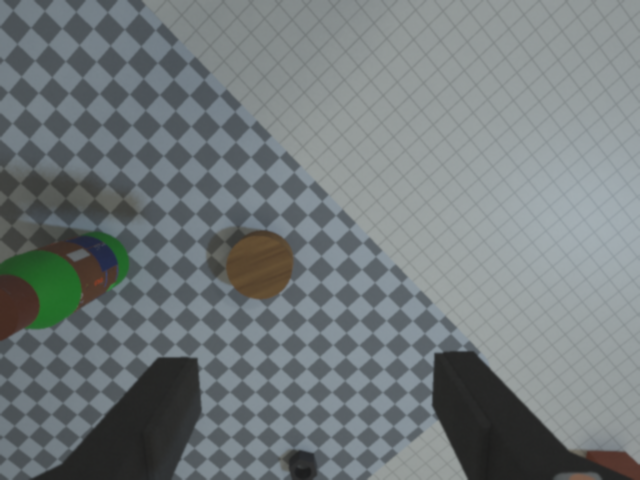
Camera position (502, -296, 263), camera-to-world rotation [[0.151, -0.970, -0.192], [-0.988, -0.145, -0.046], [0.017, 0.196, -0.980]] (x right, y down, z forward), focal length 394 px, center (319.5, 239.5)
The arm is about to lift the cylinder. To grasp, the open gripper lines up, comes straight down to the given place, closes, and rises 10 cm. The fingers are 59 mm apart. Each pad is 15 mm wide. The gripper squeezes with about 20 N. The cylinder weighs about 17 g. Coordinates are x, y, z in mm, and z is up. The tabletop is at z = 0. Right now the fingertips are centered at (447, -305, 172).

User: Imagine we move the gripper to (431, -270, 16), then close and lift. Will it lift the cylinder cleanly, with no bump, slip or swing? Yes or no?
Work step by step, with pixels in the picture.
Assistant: Open fingertips: (210, 265) and (302, 264)
Their height above the table: 16 mm
Way in: clear.
The fingers overlap it by 4 mm from their tips.
Width at the pads: 41 mm
Once gripped, the pads press on it head-on.
Weight: about 17 g
Center of mass: (261, 263), 1 mm horizontally from the middle of where it's gripped
The pads can hold that.
Answer: Yes
